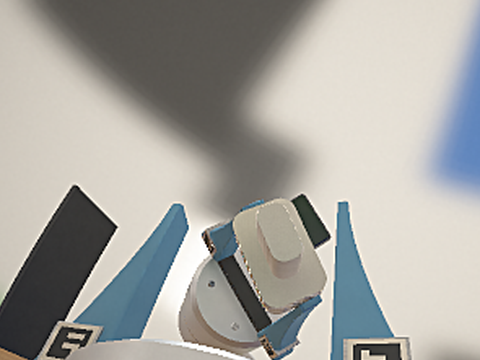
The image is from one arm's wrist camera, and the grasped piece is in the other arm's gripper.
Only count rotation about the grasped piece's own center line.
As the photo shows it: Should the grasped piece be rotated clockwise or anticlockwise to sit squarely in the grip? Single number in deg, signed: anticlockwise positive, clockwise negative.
8
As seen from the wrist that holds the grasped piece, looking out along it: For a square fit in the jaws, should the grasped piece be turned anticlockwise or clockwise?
clockwise
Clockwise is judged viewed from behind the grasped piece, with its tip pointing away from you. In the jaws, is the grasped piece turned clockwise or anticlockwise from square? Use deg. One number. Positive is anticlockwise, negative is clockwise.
8
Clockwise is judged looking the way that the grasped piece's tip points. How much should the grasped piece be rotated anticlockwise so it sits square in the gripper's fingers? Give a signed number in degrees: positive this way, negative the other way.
-8
